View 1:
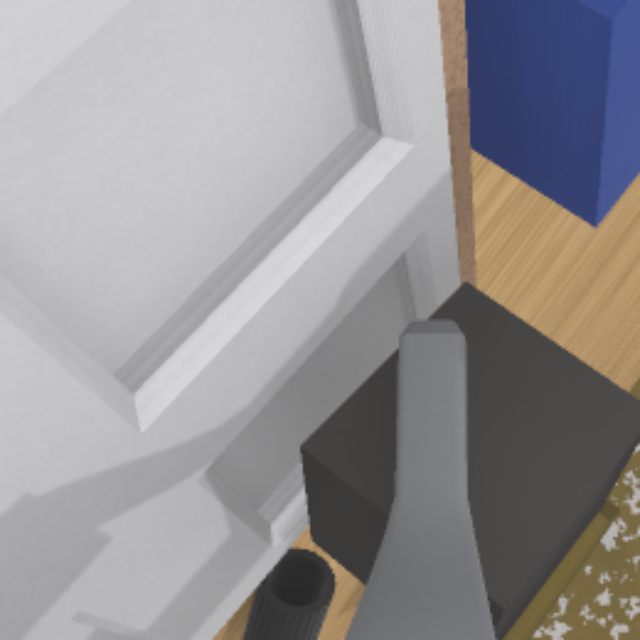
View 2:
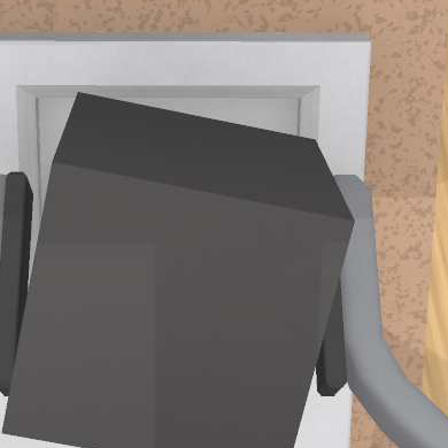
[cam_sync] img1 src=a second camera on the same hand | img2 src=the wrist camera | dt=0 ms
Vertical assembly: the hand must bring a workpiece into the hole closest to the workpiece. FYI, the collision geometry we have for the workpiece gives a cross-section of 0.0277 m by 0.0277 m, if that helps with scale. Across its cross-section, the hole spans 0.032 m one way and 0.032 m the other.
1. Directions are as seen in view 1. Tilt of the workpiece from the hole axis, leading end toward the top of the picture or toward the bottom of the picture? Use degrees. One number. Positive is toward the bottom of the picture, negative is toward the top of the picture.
0
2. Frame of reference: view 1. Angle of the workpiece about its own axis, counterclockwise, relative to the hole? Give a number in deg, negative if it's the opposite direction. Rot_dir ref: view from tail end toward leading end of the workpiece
-12
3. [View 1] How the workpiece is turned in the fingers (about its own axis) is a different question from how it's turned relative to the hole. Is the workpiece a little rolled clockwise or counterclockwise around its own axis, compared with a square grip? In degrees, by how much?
Clockwise, 12°
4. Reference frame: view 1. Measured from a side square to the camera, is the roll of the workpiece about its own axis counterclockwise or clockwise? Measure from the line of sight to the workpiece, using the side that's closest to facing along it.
Clockwise
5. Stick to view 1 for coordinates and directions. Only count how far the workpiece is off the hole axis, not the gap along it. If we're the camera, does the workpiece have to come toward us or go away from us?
toward us
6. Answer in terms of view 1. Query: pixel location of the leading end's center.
(384, 416)
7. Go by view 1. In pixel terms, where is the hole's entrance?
(342, 404)
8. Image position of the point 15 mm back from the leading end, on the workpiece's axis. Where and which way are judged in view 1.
(483, 491)
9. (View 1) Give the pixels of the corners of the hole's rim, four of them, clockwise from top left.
(415, 249), (433, 356), (281, 534), (215, 471)
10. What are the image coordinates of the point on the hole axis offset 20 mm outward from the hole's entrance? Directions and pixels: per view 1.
(472, 504)
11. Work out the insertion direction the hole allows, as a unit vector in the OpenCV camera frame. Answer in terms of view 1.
[-0.78, -0.56, 0.28]
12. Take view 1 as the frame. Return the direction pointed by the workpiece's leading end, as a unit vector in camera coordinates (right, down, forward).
[-0.78, -0.56, 0.28]
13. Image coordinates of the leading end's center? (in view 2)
(172, 227)
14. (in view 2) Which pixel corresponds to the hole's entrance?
(168, 228)
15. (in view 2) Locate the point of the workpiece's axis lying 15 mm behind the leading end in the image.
(173, 280)
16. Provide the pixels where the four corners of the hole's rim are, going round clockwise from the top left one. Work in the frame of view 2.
(33, 101), (303, 102), (294, 346), (41, 346)
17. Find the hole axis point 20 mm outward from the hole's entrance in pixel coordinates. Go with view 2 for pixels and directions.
(167, 298)
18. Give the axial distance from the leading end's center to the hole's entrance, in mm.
5 mm
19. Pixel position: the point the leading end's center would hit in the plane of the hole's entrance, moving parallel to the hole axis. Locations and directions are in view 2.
(172, 212)
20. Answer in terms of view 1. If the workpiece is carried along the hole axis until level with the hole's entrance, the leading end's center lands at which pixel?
(354, 393)
